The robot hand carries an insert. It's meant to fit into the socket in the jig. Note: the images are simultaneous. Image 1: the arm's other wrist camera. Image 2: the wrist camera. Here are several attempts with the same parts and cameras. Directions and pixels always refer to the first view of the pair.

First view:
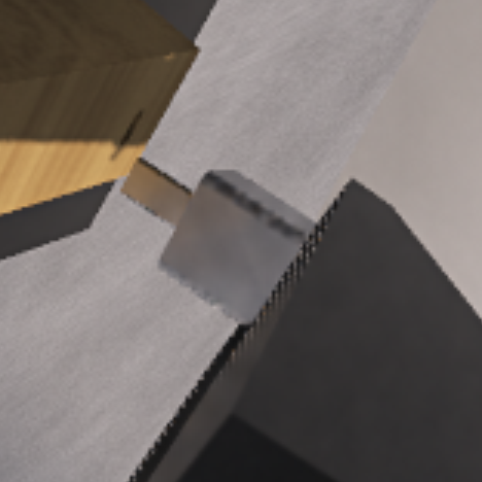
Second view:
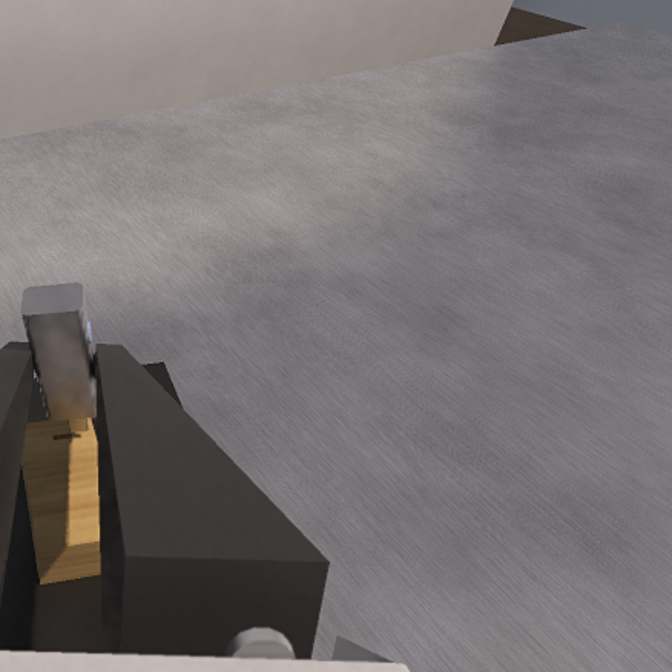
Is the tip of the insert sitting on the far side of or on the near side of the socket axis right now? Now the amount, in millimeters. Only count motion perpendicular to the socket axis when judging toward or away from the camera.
0.9 mm to the far side
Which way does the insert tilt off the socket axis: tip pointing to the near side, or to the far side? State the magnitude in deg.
4.0° to the far side

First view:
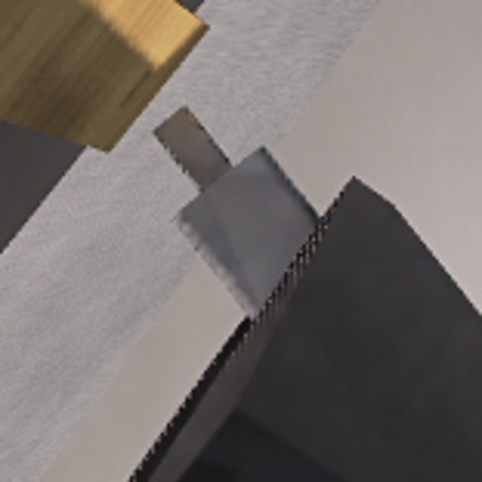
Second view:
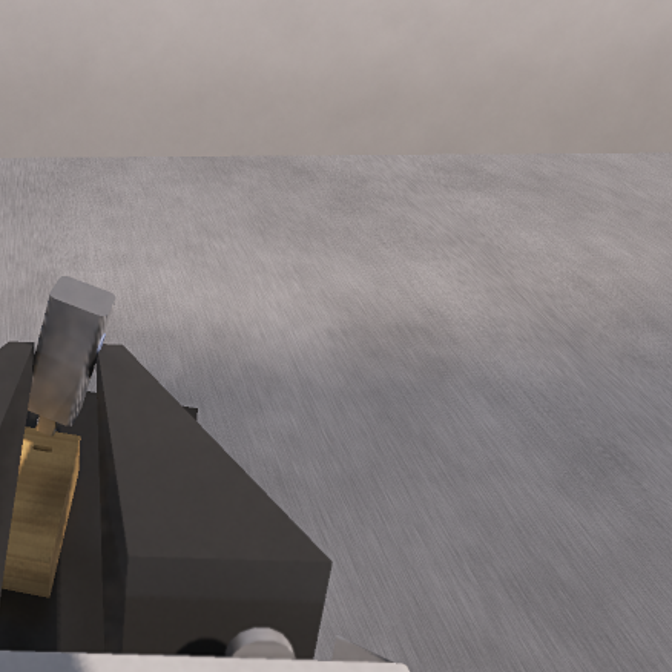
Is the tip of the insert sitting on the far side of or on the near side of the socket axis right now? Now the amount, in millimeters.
1.4 mm to the far side
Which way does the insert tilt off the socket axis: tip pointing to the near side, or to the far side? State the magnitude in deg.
3.8° to the near side
